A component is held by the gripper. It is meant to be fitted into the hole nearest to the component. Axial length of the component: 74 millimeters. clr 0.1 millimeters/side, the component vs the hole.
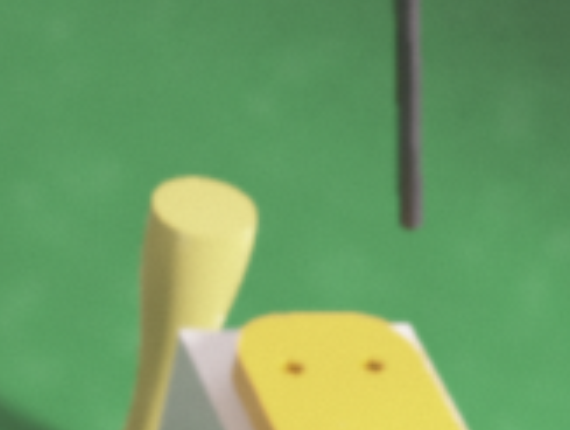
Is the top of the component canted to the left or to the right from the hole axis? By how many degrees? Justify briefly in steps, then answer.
Tip at x=410, y=225
30 mm back along its center line: x=408, y=77
If it were straight, that would be at x=449, y=82
The difference has a component of 41.5 px to the left
At about 5.99 px/mm, that's 41.5 / 5.99 = 6.9 mm
Its top leans asin(6.9 / 30) = 13° that way, so its tip points to the right
So: left, 13°

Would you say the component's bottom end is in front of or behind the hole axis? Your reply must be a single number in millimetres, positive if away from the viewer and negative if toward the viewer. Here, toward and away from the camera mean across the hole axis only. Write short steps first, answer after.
Tip at x=410, y=225, hole at x=372, y=364
Gap along the axis ≈ 31.1 mm
Pushed straight in, it lands at x=372, y=364
Its miss has a component of 0.1 px toward the viewer
Scale that way ≈ 3.17 px/mm
Offset = 0.1 / 3.17 = 0.0 mm
So: 0.0

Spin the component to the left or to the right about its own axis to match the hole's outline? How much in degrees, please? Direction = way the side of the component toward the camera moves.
Hard to tell from this view: somewhere between 53° left and 6° right. A closer look or another angle would help.
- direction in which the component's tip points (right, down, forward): [0.15, 0.84, 0.53]
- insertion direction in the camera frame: [-0.07, 0.80, 0.60]
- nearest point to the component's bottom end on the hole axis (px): x=410, y=225
